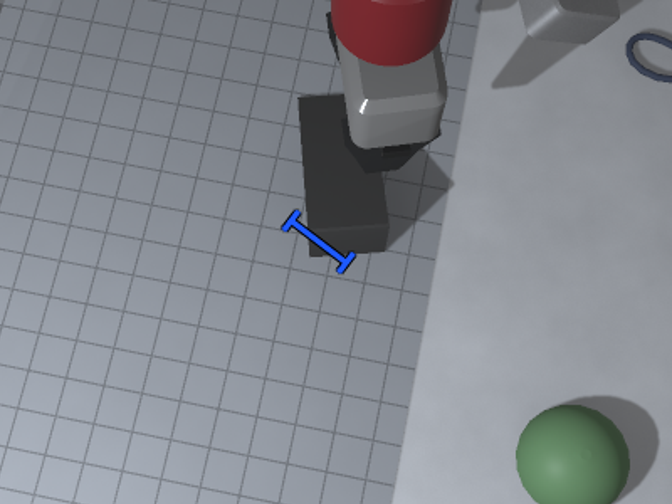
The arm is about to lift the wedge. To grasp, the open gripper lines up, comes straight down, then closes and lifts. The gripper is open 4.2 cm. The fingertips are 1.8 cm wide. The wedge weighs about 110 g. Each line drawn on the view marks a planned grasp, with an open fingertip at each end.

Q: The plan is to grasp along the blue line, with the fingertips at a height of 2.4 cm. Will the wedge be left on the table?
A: Yes
